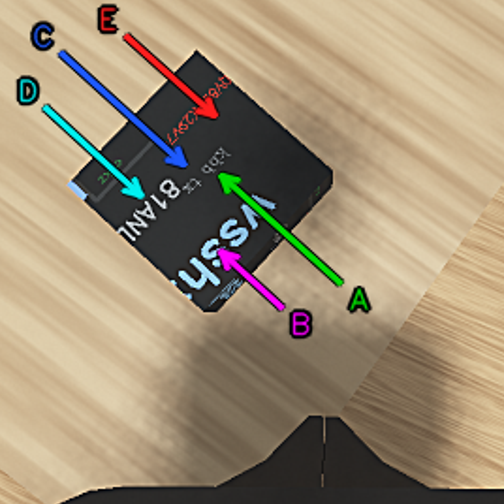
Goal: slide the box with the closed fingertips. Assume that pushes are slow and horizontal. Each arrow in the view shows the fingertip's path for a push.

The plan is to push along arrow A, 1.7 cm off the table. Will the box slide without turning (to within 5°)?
No
